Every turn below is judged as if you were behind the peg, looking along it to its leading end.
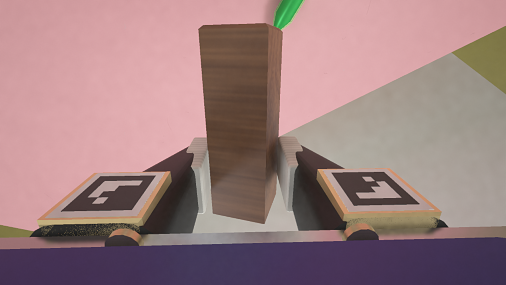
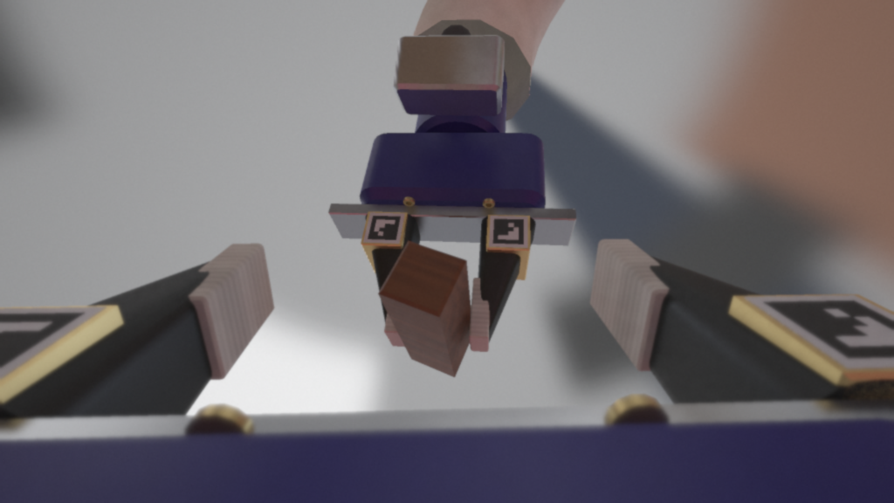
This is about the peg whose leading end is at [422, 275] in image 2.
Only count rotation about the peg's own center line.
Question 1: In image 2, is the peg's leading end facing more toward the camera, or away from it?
toward
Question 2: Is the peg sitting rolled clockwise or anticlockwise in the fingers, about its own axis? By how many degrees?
anticlockwise, 19°
